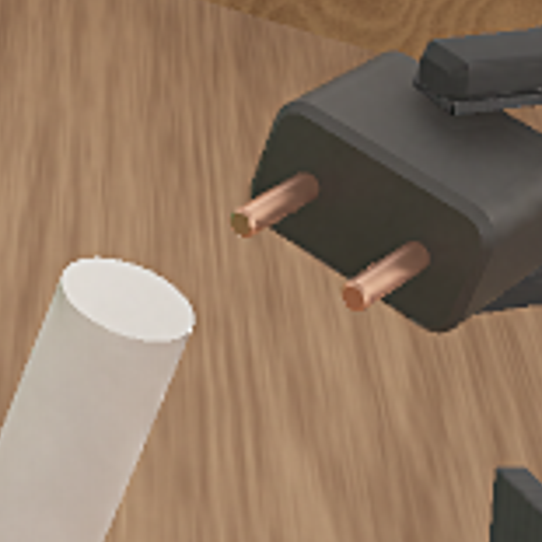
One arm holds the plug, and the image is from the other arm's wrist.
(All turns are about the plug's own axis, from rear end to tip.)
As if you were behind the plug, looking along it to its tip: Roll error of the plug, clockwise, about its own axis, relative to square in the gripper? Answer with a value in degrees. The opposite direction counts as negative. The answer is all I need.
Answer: -16
